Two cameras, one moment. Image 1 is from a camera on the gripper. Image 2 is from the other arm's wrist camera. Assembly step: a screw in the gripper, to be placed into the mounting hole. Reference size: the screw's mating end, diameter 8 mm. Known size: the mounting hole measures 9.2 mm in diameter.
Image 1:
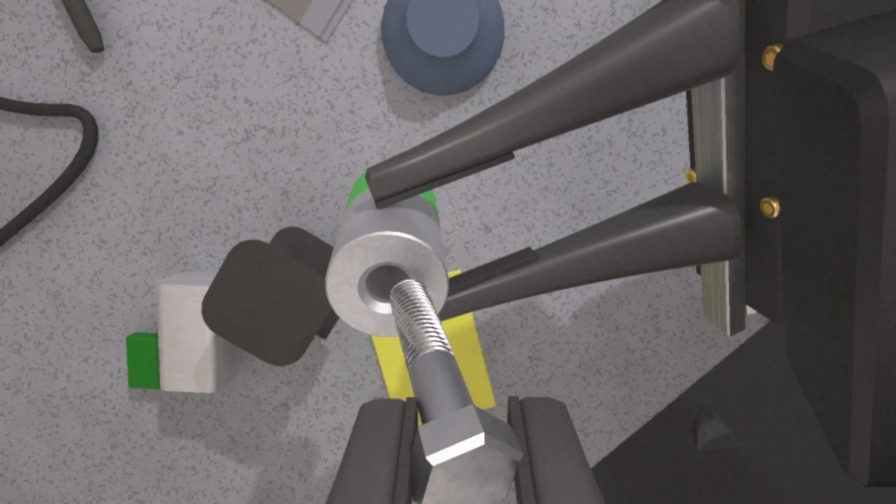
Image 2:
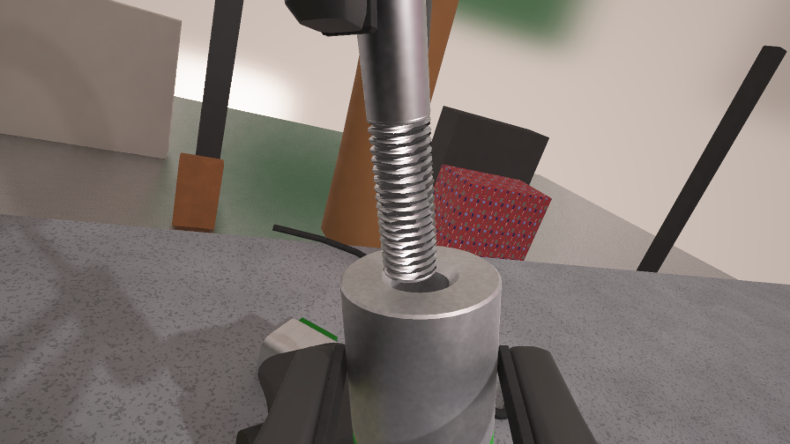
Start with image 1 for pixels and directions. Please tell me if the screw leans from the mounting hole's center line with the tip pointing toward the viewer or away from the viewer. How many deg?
1° away
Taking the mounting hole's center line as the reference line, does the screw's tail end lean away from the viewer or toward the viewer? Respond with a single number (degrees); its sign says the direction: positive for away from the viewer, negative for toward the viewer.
-1
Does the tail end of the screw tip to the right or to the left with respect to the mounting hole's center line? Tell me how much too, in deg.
9° right
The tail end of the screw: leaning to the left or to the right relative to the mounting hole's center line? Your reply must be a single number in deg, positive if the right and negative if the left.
9
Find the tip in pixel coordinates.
(408, 295)
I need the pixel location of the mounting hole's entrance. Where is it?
(387, 288)
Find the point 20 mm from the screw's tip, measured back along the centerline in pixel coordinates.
(430, 360)
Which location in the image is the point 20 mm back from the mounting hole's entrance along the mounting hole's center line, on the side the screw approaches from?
(384, 352)
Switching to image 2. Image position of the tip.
(410, 268)
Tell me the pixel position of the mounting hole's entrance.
(419, 274)
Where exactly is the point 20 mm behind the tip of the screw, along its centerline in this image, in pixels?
(399, 133)
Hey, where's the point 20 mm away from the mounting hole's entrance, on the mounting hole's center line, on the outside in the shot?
(417, 145)
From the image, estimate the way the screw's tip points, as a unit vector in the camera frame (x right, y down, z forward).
[0.08, 0.88, 0.47]
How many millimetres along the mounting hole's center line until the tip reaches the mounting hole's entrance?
2.8 mm
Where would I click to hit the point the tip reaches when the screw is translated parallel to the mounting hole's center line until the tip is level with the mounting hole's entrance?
(411, 285)
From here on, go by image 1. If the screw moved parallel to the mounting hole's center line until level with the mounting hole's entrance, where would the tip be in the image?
(408, 288)
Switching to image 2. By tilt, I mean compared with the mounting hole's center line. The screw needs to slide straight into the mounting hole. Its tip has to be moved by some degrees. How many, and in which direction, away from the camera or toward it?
9 degrees, toward the camera.
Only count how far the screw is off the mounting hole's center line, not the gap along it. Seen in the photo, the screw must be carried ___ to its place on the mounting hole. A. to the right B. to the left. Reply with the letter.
A
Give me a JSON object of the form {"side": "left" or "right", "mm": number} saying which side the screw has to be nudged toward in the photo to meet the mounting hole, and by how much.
{"side": "right", "mm": 1.4}
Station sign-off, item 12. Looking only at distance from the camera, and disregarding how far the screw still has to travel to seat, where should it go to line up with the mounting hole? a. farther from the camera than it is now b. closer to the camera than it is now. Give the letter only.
a
